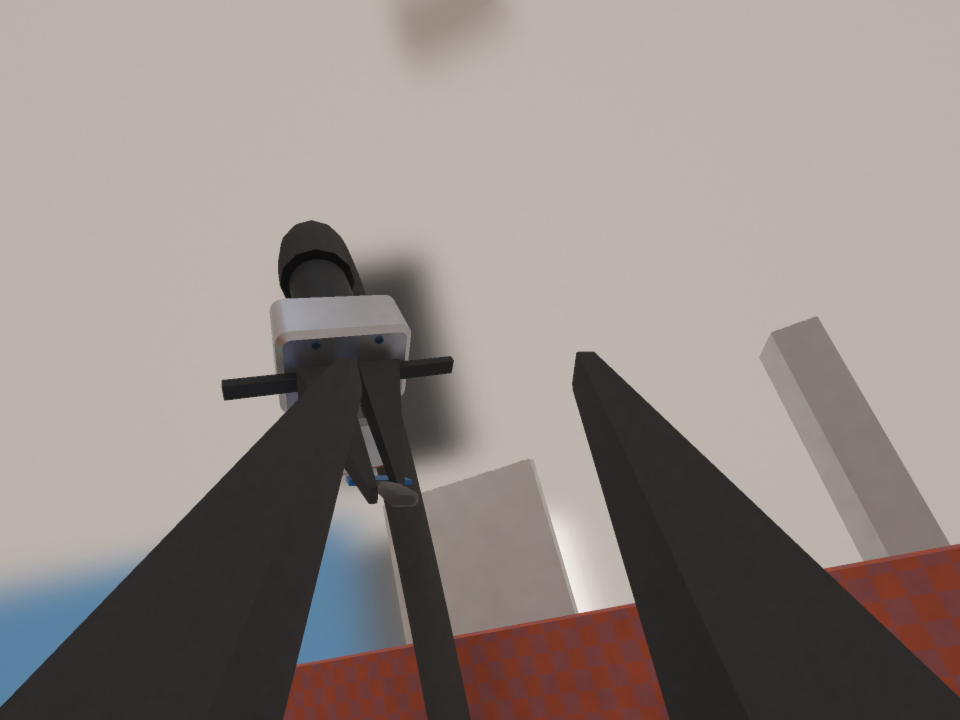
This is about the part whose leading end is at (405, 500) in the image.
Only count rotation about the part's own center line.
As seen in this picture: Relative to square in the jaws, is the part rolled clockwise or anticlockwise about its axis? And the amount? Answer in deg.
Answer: Clockwise, 10.8°
